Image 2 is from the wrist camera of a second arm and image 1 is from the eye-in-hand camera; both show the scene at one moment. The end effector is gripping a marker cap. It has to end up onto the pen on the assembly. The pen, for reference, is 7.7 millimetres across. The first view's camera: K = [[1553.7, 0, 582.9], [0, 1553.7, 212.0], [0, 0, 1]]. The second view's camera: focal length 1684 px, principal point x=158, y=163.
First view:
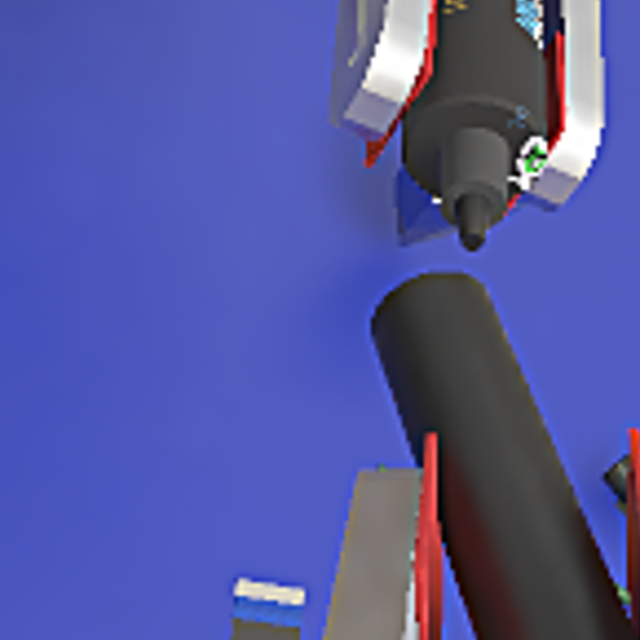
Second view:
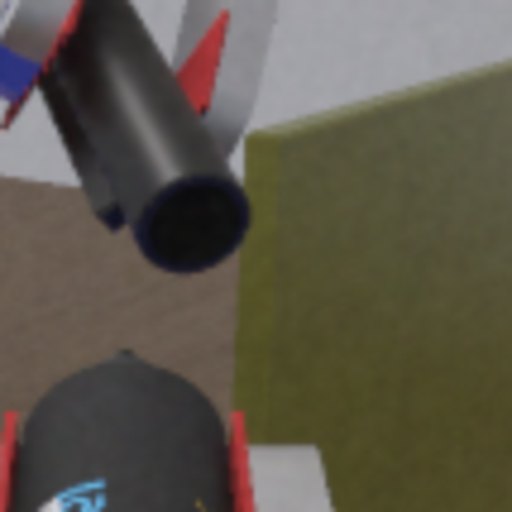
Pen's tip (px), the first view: x=472, y=242
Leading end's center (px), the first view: x=430, y=315
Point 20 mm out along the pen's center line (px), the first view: x=469, y=396
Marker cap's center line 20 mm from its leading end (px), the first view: x=497, y=487
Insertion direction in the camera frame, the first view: [-0.04, -0.67, 0.74]
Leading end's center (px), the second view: x=195, y=225
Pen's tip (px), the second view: x=124, y=361
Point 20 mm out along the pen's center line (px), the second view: x=125, y=256
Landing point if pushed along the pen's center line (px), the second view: x=202, y=311
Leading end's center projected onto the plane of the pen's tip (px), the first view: x=436, y=189

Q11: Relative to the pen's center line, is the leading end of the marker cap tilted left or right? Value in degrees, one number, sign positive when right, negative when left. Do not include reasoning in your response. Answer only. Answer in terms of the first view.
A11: -17

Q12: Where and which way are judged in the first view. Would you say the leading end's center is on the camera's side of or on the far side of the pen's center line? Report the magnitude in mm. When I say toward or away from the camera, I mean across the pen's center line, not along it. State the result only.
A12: 6.8 mm to the camera's side

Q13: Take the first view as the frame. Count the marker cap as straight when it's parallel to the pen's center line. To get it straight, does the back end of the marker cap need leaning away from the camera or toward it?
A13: Away from the camera

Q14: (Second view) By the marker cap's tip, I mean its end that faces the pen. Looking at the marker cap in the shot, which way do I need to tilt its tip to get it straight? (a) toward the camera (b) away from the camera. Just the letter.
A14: a

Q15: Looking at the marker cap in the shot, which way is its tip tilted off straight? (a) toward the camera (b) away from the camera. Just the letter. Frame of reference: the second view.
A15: b
